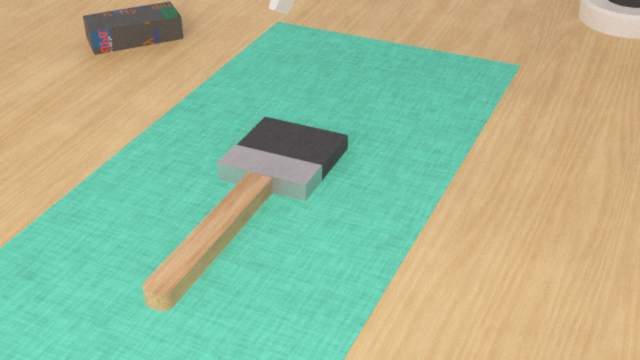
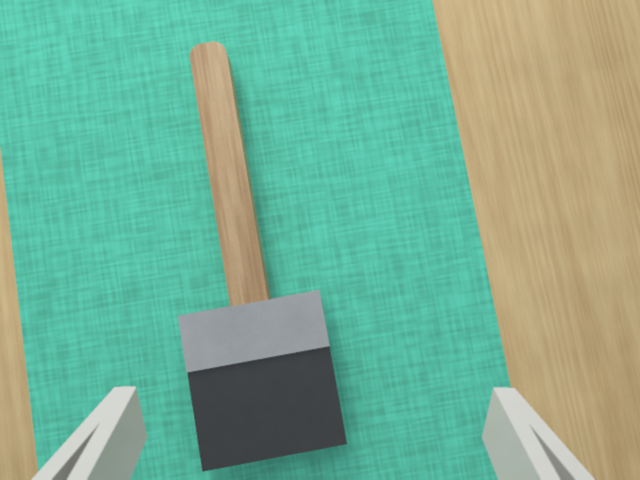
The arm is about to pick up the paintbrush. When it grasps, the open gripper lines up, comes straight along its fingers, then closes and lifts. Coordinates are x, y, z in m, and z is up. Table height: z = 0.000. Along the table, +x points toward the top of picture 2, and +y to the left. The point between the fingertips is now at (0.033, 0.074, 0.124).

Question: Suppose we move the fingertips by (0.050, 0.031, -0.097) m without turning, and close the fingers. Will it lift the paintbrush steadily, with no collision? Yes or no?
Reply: No

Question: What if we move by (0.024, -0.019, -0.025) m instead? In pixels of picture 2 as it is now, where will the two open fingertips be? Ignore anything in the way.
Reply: (251, 295) and (520, 296)
